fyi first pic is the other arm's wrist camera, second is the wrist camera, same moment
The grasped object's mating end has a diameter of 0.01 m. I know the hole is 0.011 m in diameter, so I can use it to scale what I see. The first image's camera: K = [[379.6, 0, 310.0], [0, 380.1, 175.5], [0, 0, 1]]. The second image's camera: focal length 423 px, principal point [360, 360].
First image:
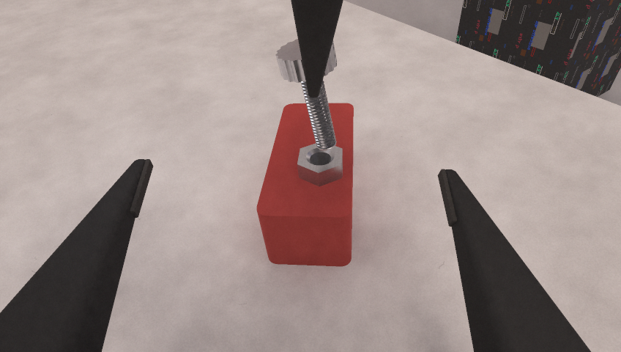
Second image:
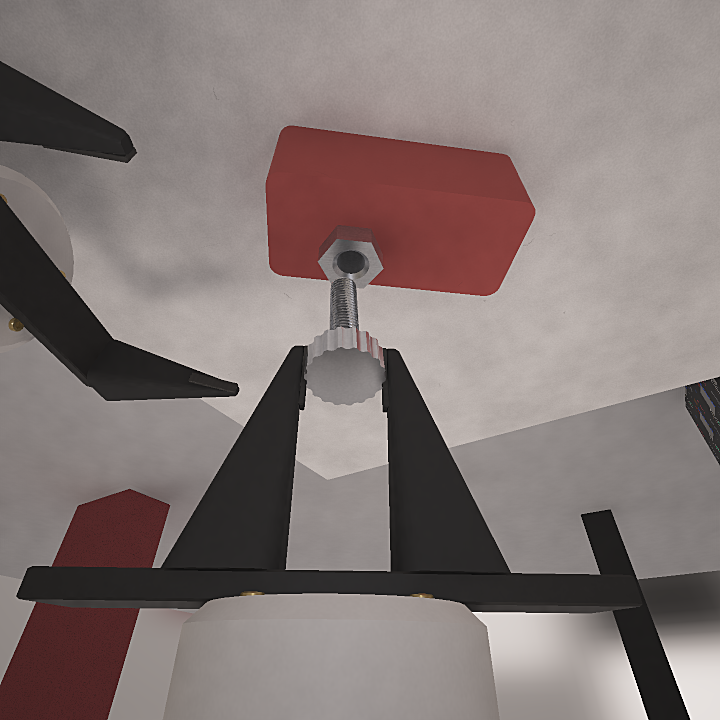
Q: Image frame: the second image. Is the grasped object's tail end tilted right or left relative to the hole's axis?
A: right

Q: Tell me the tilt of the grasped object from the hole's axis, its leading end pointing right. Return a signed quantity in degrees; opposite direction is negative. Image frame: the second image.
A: -2

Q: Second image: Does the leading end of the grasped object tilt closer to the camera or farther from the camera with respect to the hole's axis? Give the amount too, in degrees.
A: farther, 8 degrees

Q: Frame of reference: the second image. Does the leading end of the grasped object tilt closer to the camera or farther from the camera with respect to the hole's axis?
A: farther

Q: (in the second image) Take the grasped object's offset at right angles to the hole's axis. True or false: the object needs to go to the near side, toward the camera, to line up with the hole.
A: True

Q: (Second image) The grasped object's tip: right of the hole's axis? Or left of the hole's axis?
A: left

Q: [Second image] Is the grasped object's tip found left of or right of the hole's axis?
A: left
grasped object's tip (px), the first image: [326, 144]
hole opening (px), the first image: [320, 156]
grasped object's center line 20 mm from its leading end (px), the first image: [318, 109]
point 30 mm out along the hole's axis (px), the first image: [316, 104]
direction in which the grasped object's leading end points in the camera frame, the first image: [0.21, 0.75, 0.62]
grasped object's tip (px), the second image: [343, 287]
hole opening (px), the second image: [350, 265]
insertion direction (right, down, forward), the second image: [0.00, -0.77, 0.64]
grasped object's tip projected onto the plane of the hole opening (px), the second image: [344, 272]
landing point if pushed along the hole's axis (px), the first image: [327, 159]

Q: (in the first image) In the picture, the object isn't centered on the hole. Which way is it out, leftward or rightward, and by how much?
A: Rightward, 4 mm
